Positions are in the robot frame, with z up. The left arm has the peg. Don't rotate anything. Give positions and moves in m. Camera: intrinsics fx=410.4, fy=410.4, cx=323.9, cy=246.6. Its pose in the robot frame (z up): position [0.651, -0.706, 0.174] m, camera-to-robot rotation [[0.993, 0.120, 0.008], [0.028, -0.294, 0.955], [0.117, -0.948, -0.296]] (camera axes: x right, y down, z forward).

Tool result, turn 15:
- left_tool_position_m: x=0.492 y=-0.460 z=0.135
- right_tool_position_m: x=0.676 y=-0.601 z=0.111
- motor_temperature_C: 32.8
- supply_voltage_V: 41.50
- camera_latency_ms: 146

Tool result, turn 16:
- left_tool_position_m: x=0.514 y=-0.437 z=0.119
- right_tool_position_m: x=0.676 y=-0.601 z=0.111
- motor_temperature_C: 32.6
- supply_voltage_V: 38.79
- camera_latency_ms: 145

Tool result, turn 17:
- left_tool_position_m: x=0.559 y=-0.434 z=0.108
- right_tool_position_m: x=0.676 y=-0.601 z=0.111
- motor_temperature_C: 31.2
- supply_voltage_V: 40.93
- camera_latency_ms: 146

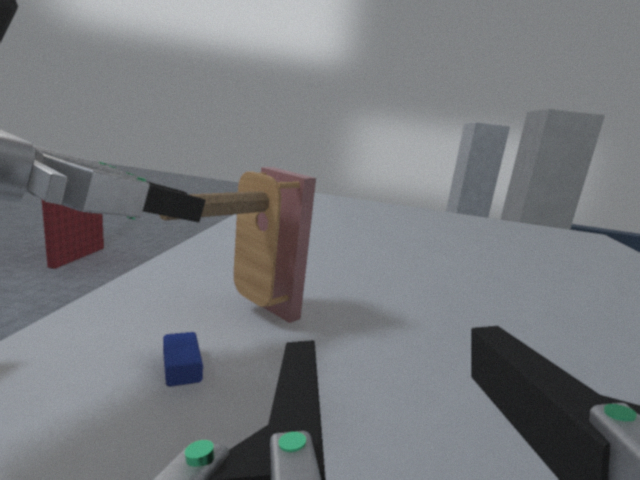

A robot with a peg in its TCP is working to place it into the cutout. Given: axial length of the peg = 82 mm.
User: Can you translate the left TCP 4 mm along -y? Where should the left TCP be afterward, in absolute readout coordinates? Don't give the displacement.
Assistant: x=0.559 y=-0.438 z=0.108

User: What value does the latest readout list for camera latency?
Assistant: 146 ms
